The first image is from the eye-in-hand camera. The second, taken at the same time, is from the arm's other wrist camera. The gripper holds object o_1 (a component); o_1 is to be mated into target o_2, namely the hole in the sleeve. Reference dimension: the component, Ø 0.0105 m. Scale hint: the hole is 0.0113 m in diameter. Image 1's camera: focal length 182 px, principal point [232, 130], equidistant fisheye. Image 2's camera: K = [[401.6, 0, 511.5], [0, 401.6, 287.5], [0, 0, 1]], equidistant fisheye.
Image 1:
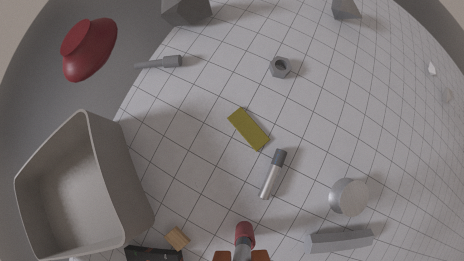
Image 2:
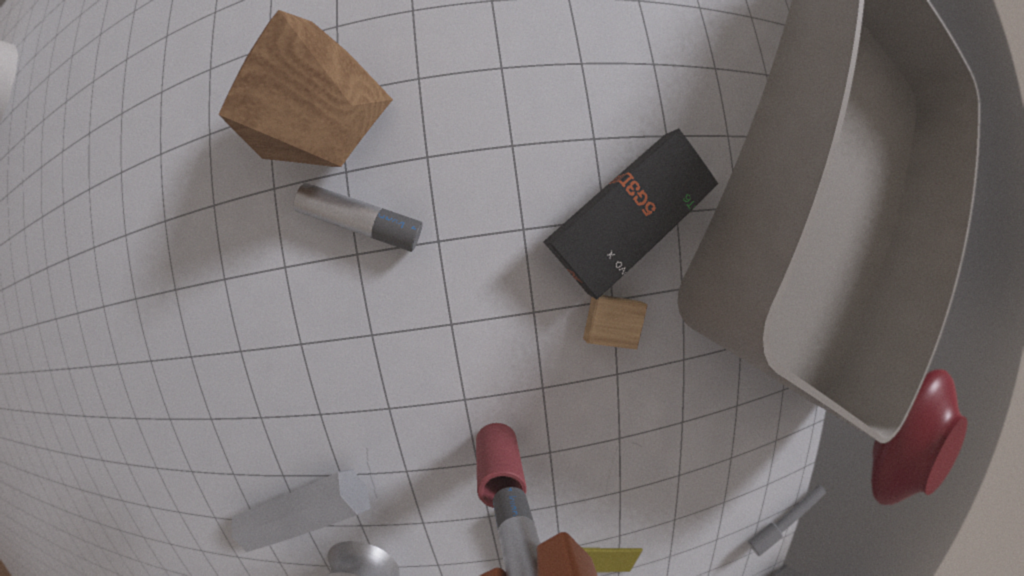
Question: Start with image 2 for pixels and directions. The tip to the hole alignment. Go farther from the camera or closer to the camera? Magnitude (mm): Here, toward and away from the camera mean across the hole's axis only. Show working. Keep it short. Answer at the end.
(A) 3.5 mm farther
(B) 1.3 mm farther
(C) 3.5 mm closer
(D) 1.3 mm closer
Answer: Image 2: tip at [509, 499], hole at [502, 491]
Image 1: tip at [243, 242], hole at [244, 243]
Let g be the gap along the axis, d the offset away from image 2's camera, and s the offset to the right in image 2
s ≈ 2.0 mm
In image 2 it looks 2.8 mm out along the axis: 0.62 g + 0.79 d - 0.01 s = 2.8
In image 1 it looks -0.7 mm out along the axis: 0.43 g - 0.75 d - 0.5 s = -0.7
Solving: g = 2.9 mm, d = 1.3 mm
Final answer: D

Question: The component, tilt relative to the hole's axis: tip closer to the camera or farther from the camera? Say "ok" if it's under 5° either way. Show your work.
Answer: If it were straight, the component would be seen about 39° from end-on
It's seen about 40° from end-on
Its rear end leans 40 - 39 = 1° farther from the camera, so its tip points closer to the camera
Final answer: ok

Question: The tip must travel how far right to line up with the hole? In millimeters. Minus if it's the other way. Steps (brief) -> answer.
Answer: Tip at [509, 499], hole at [502, 491]
Gap along the axis ≈ 2.9 mm
Pushed straight in, it lands at [508, 493]
Its miss has a component of 6.4 px right
Scale that way ≈ 3.19 px/mm
Offset = 6.4 / 3.19 = 2.0 mm
Final answer: -2.0

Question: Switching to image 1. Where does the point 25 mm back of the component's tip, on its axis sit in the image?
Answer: [242, 258]

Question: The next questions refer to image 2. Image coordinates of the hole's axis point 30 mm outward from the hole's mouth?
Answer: [510, 559]

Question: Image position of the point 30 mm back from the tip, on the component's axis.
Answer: [526, 569]

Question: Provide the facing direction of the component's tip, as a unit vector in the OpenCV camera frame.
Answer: [-0.15, -0.16, 0.98]

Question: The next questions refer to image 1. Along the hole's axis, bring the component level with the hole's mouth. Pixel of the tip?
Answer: [243, 241]
